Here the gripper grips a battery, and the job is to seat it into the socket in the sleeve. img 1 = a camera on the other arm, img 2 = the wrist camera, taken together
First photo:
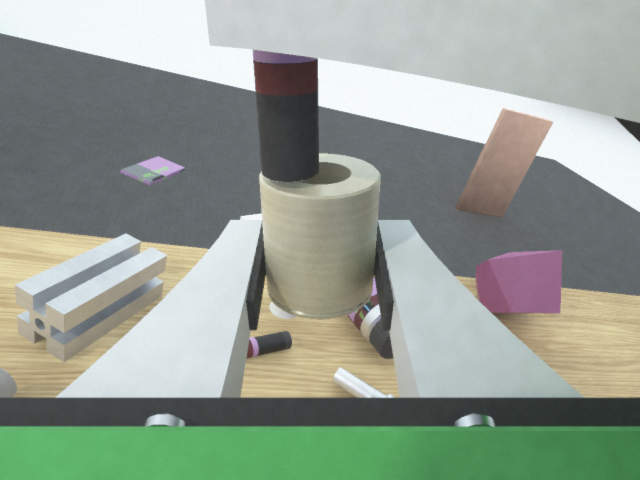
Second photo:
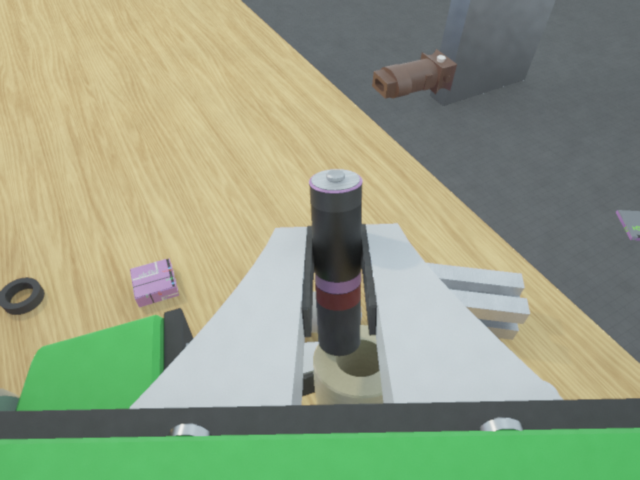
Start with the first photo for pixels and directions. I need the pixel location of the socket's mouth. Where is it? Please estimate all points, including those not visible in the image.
(319, 172)
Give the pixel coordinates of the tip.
(290, 172)
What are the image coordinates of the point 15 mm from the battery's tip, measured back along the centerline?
(286, 87)
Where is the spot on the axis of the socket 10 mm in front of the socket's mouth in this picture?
(319, 120)
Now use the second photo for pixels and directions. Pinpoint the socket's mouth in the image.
(360, 357)
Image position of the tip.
(339, 341)
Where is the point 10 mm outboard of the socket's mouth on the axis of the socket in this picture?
(360, 327)
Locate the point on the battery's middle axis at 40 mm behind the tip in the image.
(336, 197)
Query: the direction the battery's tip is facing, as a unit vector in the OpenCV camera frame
[0.04, 0.84, 0.54]
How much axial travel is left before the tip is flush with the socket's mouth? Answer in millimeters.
1.3 mm
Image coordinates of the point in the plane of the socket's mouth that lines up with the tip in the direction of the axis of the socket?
(339, 345)
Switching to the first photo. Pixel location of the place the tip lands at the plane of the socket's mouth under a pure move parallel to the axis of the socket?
(290, 179)
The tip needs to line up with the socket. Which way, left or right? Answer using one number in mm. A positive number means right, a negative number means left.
5.5
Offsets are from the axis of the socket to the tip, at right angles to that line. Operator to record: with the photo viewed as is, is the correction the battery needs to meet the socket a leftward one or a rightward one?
Rightward
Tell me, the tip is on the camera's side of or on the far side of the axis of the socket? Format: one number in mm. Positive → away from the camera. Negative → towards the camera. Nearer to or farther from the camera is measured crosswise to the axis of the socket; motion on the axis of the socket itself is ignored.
-3.3
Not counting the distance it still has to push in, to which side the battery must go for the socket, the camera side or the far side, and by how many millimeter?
To the far side, 3.3 mm.
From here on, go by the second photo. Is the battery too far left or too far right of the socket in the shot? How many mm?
Left, 5.0 mm
